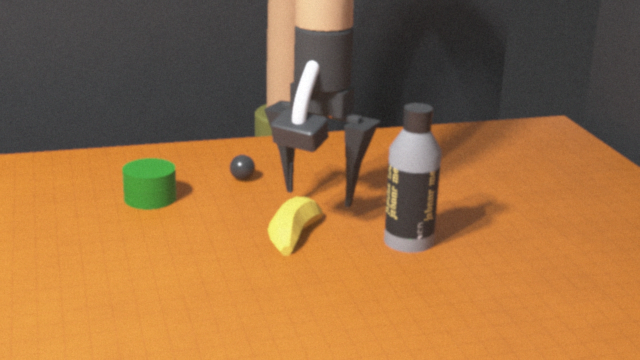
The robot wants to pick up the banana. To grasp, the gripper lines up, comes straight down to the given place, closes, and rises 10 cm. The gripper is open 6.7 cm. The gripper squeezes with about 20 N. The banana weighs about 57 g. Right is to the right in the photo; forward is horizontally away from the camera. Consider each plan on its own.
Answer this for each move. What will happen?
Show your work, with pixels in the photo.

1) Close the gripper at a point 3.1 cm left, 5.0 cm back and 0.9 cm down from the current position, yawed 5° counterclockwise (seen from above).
Open fingertips: (260, 219) and (318, 231)
Their height above the table: 0.8 cm
Way in: clear.
The fingers overlap it by 2.3 cm from their tips.
Width at the pads: 3.4 cm
Once gripped, the pads press on it head-on.
Weight: about 57 g
Center of mass: (292, 221), 0.3 cm horizontally from the middle of where it's gripped
The pads can hold that.
Answer: It's held firmly, and lifts cleanly.

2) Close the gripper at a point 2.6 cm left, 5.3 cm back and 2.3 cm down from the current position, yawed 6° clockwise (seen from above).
Open fingertips: (267, 230) and (319, 248)
Their height above the table: -0.7 cm
Way in: a finger hits the table at (267, 224).
Answer: A finger hits the table on the way in.

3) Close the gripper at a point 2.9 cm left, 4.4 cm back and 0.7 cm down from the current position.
Open fingertips: (263, 214) and (318, 229)
Their height above the table: 0.9 cm
Way in: clear.
The fingers overlap it by 2.1 cm from their tips.
Width at the pads: 3.4 cm
Once gripped, the pads press on it about 5° from head-on.
Weight: about 57 g
Center of mass: (292, 221), 0.7 cm horizontally from the middle of where it's gripped
The pads can hold that.
Answer: It's held firmly, and lifts cleanly.

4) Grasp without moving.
Open fingertips: (292, 192) and (345, 205)
Their height above the table: 1.6 cm
Way in: clear.
Between the pads: nothing. They close 1.0 cm to the side of it.
Answer: The fingers miss it, and close on air.

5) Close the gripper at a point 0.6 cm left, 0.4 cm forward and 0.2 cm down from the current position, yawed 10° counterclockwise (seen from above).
Open fingertips: (284, 194) and (342, 204)
Their height above the table: 1.4 cm
Way in: clear.
Between the pads: nothing. They close 0.9 cm to the side of it.
Answer: The fingers miss it, and close on air.
